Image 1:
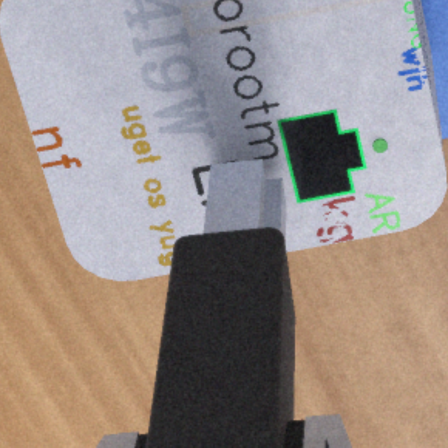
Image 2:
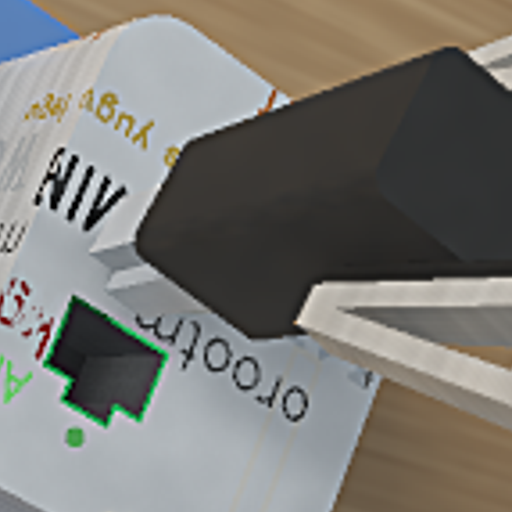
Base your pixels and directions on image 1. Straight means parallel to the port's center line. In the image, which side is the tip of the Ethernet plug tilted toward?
Left
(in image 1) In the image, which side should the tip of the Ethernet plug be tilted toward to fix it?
Right
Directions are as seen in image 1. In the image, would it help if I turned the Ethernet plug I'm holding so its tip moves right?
Yes
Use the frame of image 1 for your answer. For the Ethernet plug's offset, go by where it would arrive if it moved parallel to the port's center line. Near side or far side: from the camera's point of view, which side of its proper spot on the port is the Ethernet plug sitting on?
Far side
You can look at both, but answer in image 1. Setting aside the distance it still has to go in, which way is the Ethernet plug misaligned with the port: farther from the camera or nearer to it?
Farther
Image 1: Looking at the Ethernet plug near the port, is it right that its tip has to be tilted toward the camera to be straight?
No
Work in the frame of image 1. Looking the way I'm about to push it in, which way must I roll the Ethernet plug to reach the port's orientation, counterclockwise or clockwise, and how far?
Counterclockwise, 6°.
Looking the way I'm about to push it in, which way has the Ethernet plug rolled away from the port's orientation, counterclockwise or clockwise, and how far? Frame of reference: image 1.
Clockwise, 6°.
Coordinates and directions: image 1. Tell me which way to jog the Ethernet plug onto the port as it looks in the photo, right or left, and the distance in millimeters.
Right, 9.2 millimeters
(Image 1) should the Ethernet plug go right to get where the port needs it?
yes
